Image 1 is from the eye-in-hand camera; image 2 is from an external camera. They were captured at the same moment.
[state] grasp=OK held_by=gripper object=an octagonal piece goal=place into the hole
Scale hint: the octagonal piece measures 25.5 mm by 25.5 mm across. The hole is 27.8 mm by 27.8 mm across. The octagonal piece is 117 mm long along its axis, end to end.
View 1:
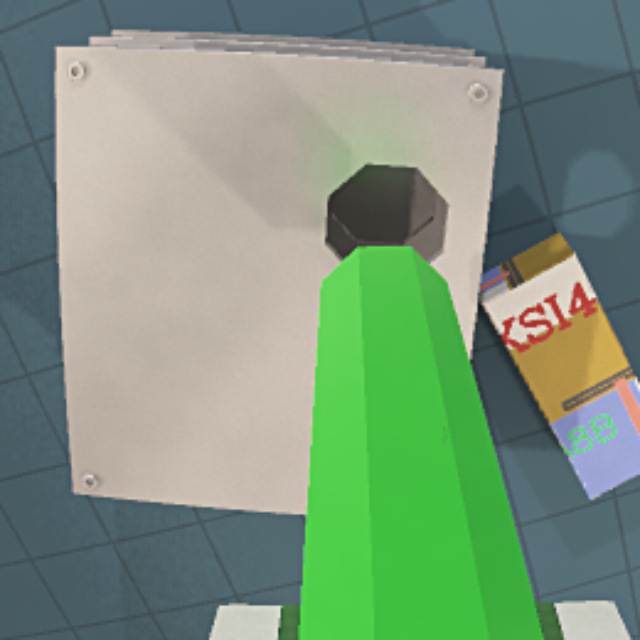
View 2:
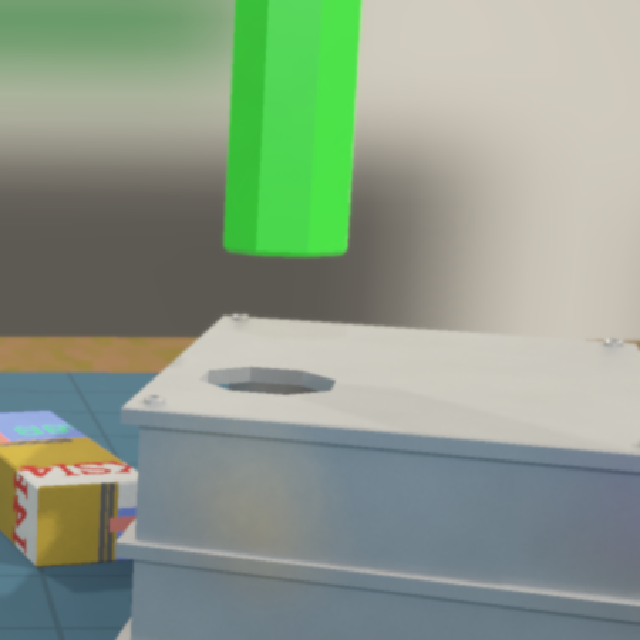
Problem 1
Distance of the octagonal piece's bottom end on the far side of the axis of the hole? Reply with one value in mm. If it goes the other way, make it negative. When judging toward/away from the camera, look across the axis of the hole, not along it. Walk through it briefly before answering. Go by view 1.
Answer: View 1: tip at [383, 303], hole at [386, 224]
View 2: tip at [285, 251], hole at [267, 380]
Let g be the gap along the axis, d the offset away from view 1's camera, and s the offset to the right in view 1
s ≈ -2.4 mm
In view 1 it looks 16.0 mm out along the axis: 0.28 g + 0.96 d + 0.02 s = 16.0
In view 2 it looks 28.2 mm out along the axis: 0.98 g + 0.2 d - 0.01 s = 28.2
Solving: g = 26.9 mm, d = 8.9 mm
So: 8.9
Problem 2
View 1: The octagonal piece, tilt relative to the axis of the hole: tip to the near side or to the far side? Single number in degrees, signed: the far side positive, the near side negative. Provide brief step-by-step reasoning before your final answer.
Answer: Tip at [383, 303]
50 mm back along its center line: [396, 430]
If it were straight, that would be at [393, 421]
The difference has a component of 9.6 px to the far side
At about 5.65 px/mm, that's 9.6 / 5.65 = 1.7 mm
Its tail end leans asin(1.7 / 50) = 2° that way, so its tip points to the near side
So: -2
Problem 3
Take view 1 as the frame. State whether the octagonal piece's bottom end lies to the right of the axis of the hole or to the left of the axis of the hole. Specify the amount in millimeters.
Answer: left, 2.4 mm
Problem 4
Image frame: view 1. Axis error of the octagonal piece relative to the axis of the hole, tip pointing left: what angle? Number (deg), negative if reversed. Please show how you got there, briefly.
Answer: Tip at [383, 303]
50 mm back along its center line: [396, 430]
If it were straight, that would be at [393, 421]
The difference has a component of 2.6 px right
At about 6.48 px/mm, that's 2.6 / 6.48 = 0.4 mm
Its tail end leans asin(0.4 / 50) = 0° that way
So: 0
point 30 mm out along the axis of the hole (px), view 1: [391, 266]
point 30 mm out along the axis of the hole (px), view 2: [276, 241]
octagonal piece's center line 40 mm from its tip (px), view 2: [295, 63]
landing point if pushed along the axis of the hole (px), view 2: [277, 372]
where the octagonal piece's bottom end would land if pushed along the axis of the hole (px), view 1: [380, 262]
